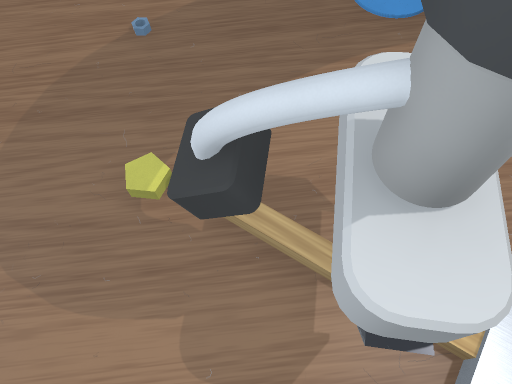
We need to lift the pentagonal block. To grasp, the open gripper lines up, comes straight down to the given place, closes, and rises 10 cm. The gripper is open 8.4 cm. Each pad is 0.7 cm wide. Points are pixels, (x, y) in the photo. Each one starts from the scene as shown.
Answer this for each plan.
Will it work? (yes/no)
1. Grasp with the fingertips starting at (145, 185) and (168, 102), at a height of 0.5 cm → no
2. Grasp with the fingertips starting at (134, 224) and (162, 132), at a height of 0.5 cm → yes
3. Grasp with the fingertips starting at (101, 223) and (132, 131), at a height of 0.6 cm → no
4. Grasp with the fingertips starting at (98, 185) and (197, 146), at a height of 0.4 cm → yes
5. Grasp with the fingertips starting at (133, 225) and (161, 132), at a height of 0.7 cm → yes
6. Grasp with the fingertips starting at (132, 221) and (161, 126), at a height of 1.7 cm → no
